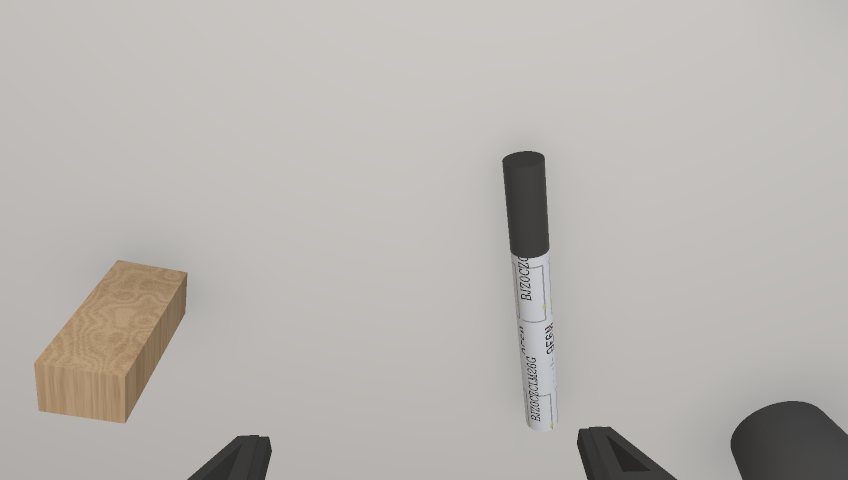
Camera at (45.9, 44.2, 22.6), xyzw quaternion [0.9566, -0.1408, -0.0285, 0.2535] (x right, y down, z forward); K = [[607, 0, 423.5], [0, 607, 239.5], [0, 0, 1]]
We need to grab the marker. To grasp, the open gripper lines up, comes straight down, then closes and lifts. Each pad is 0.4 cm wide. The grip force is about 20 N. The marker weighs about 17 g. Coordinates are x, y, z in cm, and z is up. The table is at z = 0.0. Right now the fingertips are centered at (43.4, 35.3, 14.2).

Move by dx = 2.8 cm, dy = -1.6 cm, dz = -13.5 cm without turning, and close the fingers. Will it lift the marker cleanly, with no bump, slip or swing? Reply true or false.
true

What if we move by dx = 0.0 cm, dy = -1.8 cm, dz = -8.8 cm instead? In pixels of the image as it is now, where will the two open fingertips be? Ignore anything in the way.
(345, 272) and (523, 268)

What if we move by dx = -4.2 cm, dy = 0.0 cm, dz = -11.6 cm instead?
(229, 221) and (391, 217)
